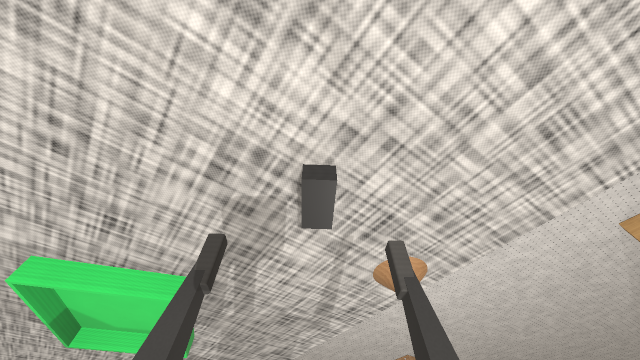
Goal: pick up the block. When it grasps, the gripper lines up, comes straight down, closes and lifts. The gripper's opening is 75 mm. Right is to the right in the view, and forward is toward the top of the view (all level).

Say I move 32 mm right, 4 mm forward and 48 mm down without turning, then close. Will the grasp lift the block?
No.

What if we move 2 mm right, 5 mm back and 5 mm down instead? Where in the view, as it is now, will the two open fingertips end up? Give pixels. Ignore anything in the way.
[237, 236] and [387, 242]

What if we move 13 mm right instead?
[255, 238] and [413, 244]
